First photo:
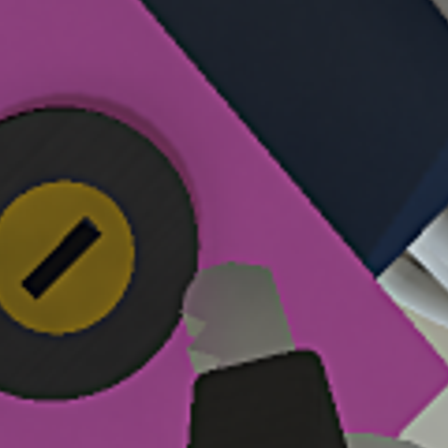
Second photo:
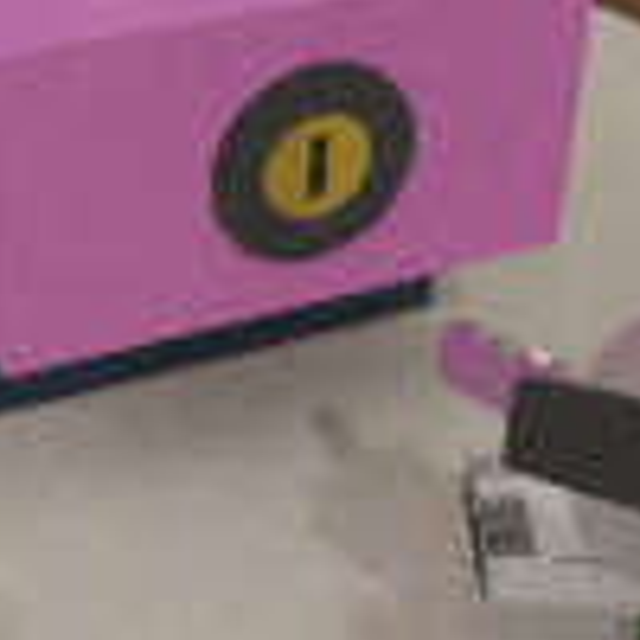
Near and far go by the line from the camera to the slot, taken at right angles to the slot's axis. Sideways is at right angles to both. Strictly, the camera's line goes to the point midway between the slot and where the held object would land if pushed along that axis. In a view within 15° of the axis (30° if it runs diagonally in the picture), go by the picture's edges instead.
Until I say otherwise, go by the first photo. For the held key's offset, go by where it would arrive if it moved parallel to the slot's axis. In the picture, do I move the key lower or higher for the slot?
Move it lower in the picture.
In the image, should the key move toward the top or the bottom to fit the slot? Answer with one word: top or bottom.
bottom
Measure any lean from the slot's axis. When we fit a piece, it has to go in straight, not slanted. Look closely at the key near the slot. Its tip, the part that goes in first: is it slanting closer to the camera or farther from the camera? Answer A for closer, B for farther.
B
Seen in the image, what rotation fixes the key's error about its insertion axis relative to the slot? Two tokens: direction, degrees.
anticlockwise 22.3
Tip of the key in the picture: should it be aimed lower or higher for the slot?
lower
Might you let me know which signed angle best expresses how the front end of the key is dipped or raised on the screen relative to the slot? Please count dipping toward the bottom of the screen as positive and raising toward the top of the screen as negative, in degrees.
-20.4°
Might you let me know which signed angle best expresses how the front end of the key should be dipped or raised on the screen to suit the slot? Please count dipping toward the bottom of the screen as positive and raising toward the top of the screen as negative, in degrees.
+20.4°
